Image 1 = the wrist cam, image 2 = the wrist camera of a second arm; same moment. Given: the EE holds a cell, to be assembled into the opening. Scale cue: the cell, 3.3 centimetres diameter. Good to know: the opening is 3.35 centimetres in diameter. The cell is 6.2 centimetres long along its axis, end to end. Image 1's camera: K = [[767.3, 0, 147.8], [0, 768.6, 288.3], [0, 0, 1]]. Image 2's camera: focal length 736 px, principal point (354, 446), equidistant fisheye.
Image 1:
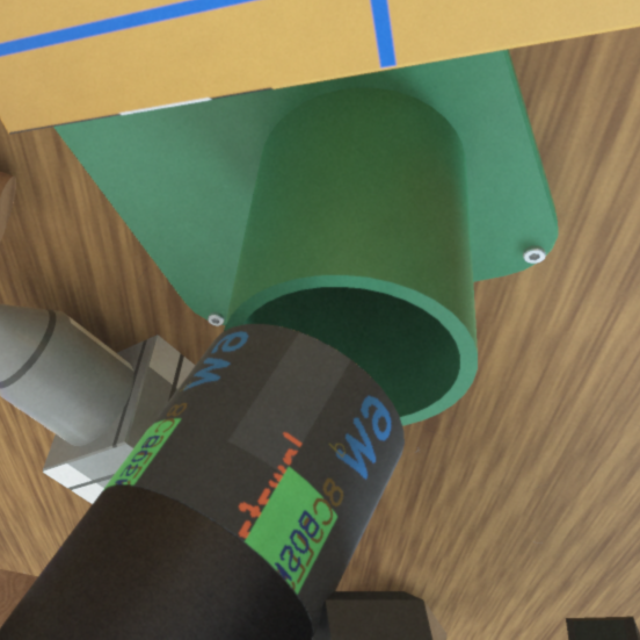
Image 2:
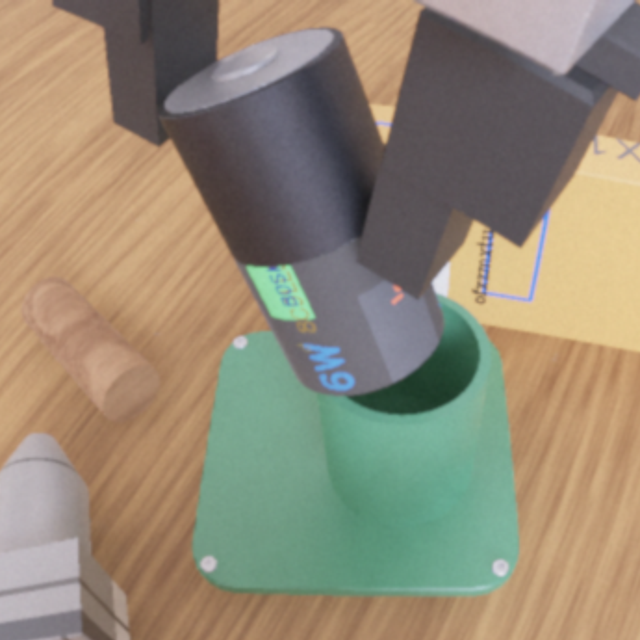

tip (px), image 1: (300, 401)
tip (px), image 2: (366, 339)
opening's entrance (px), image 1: (343, 360)
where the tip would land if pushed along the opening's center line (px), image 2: (367, 356)
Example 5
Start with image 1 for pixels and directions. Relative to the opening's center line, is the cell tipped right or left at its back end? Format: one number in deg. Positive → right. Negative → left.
-20
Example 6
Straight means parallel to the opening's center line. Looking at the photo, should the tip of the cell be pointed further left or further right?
It should be pointed further left.
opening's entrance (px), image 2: (401, 350)
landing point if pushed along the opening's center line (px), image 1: (304, 373)
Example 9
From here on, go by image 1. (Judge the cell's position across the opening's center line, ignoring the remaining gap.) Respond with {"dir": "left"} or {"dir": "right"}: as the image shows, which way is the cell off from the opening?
{"dir": "left"}
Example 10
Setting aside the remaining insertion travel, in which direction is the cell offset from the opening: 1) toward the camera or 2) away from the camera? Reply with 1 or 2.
2
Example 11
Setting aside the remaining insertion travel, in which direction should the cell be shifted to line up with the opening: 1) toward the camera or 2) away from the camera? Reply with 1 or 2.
1
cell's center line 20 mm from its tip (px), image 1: (239, 502)
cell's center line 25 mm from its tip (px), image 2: (323, 240)
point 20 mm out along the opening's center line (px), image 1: (334, 475)
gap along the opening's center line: 6 mm
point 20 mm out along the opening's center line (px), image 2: (402, 283)
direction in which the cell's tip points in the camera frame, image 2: [0.33, 0.65, 0.69]
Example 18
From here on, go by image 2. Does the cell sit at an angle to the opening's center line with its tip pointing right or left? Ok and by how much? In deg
right, 17°
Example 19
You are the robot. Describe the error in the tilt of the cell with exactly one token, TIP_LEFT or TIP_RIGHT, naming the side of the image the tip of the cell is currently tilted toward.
TIP_RIGHT
